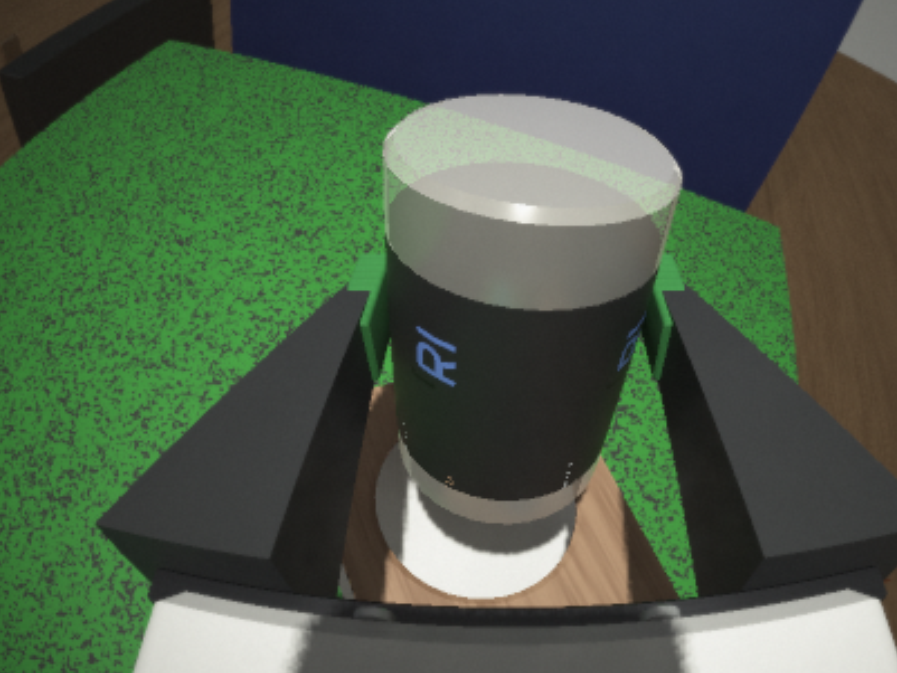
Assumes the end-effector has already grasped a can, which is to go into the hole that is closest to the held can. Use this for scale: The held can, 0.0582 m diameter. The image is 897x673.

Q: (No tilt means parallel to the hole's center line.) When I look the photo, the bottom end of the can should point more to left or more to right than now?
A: left
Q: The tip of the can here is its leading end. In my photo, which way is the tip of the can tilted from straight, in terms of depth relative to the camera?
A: Toward the camera
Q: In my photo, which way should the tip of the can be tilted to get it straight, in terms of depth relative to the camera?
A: Away from the camera
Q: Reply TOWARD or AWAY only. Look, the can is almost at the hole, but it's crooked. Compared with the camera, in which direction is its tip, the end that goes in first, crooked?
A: TOWARD
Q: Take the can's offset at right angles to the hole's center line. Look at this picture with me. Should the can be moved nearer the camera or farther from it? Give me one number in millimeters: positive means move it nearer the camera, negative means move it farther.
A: +14 mm
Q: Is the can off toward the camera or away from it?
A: away
